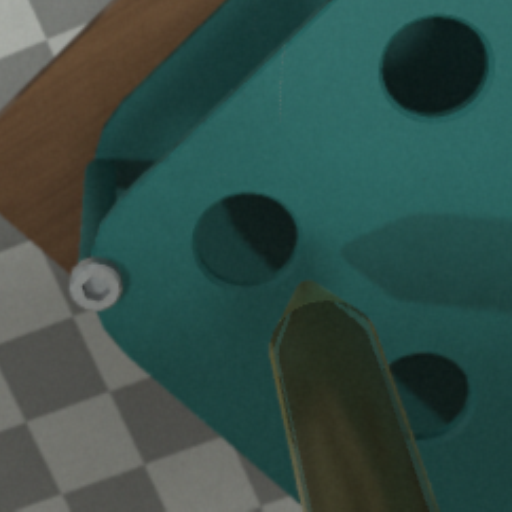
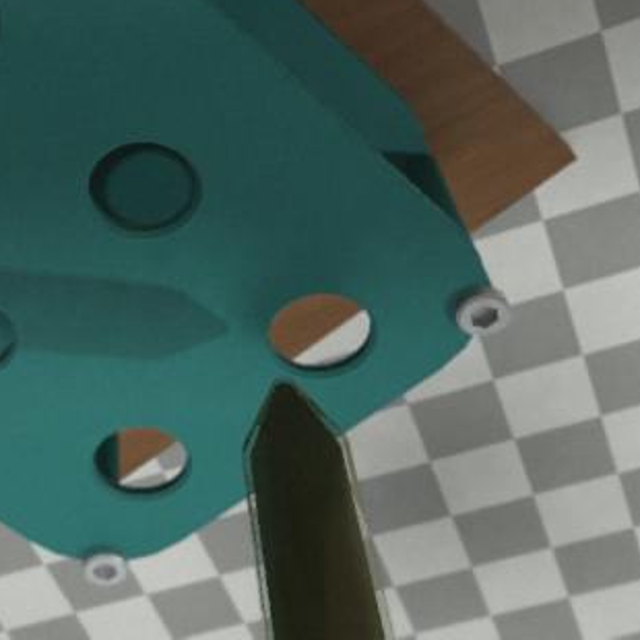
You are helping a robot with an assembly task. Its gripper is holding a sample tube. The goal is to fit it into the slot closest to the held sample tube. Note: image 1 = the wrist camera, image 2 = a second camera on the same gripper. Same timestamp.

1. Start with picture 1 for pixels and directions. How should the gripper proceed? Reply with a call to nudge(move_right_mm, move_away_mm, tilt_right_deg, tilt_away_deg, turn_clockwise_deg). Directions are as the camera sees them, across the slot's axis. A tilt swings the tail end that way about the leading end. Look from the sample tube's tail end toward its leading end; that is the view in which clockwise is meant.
nudge(-6.0, -2.5, 0, -3, 0)
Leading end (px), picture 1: [308, 291]
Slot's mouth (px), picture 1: [247, 242]
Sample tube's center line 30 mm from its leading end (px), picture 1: [357, 465]
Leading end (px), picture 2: [283, 386]
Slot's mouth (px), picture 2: [321, 337]
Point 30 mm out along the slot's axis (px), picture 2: [366, 525]
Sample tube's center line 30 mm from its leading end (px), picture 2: [320, 590]
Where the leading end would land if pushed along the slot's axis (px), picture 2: [273, 331]
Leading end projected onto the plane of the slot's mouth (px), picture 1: [296, 249]
